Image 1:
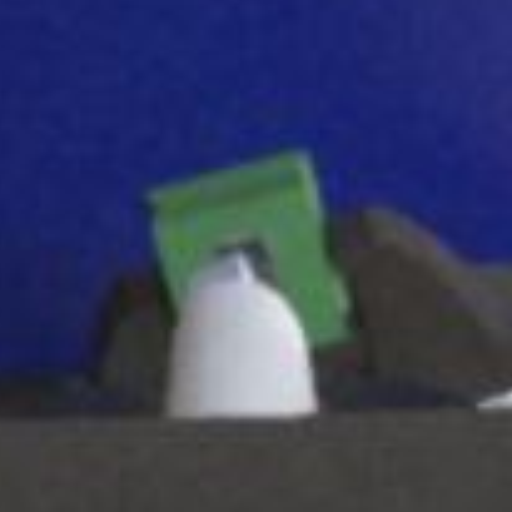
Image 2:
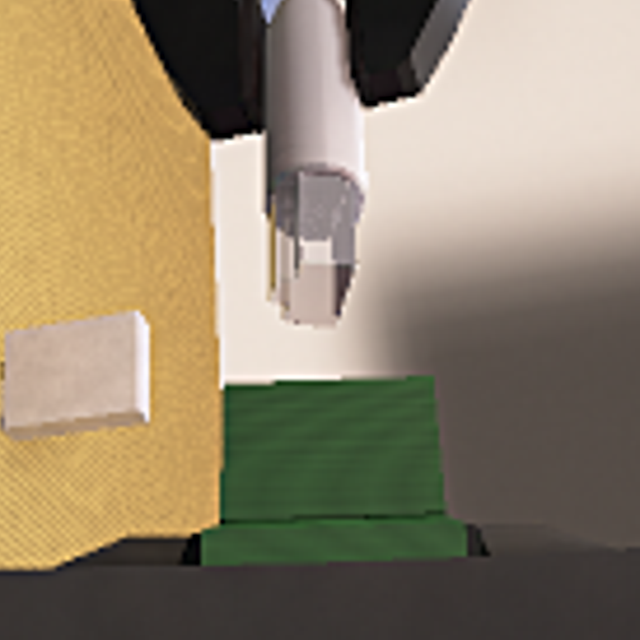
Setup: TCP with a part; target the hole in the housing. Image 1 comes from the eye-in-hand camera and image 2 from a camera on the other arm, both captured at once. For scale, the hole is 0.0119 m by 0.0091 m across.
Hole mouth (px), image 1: (250, 283)
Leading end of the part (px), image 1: (239, 305)
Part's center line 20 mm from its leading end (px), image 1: (240, 356)
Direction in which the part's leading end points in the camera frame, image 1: [0.06, -0.17, 0.98]
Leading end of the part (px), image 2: (318, 296)
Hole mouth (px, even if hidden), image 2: (330, 440)
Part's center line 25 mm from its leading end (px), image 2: (313, 152)
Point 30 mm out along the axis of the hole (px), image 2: (323, 235)
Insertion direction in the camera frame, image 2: [0.00, 0.76, -0.65]
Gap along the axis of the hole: 23 mm
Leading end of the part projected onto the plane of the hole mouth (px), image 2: (323, 457)
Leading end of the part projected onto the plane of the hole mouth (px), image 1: (238, 262)
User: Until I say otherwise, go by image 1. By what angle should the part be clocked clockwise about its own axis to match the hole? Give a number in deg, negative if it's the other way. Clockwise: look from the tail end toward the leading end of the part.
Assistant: 12.9
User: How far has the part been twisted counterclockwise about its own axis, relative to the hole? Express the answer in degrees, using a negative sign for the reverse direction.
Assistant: 12.9
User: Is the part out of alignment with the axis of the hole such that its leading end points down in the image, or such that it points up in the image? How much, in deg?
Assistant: Up, 0.8 deg
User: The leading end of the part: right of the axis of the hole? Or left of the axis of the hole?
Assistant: Left
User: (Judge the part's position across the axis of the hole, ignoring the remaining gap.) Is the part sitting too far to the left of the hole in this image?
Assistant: Yes
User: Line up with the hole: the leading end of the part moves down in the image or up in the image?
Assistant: Down
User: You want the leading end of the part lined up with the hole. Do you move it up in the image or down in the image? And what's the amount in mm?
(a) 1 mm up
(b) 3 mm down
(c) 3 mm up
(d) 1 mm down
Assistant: b
